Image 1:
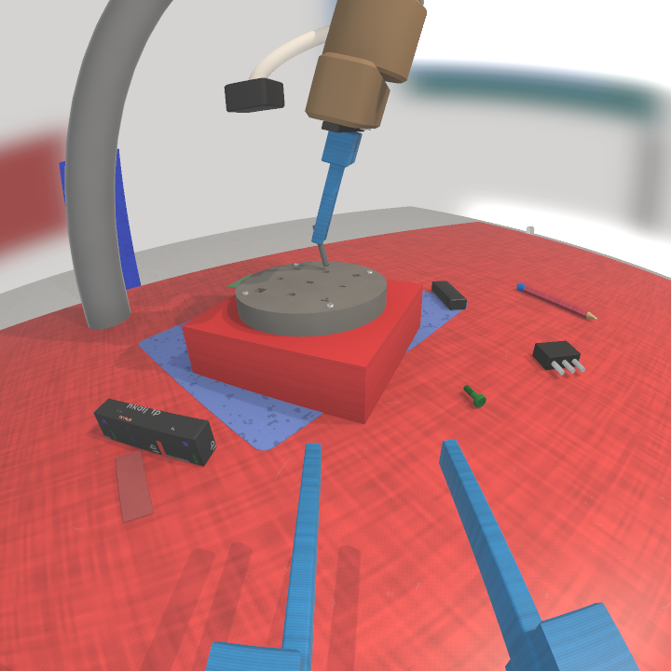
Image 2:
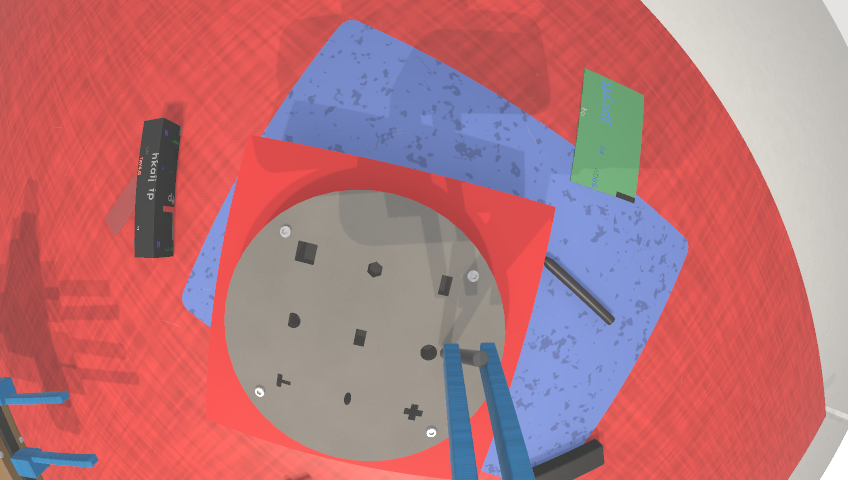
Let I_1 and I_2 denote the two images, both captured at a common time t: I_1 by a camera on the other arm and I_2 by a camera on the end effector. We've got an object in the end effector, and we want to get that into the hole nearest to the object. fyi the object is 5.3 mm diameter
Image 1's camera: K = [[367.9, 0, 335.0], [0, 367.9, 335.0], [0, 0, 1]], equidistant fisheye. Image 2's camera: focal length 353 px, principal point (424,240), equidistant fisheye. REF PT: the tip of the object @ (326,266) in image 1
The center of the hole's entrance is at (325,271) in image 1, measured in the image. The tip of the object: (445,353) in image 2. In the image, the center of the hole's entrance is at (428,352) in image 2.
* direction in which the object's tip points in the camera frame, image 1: [0.26, 0.93, 0.25]
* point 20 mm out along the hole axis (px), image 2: (433,369)
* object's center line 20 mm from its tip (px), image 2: (461,356)
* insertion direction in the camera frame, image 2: [-0.07, -0.01, 1.00]
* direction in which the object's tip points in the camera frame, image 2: [-0.23, 0.26, 0.94]
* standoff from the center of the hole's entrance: 3 mm
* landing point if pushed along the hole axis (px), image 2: (444,350)
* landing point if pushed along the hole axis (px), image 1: (326,269)
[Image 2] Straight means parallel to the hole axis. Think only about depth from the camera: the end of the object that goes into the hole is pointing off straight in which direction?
Away from the camera
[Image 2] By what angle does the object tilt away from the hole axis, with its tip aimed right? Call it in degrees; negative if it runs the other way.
-14
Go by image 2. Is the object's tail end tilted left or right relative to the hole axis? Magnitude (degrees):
14° right
